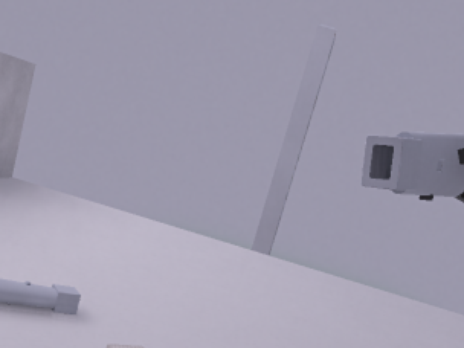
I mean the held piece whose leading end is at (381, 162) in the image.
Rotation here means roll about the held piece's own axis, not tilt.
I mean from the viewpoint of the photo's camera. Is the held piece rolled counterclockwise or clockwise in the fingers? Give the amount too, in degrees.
19° clockwise

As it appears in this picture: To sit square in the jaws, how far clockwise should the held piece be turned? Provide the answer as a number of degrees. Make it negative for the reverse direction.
-19

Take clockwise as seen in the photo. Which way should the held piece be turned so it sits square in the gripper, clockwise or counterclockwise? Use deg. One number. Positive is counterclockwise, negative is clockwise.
19
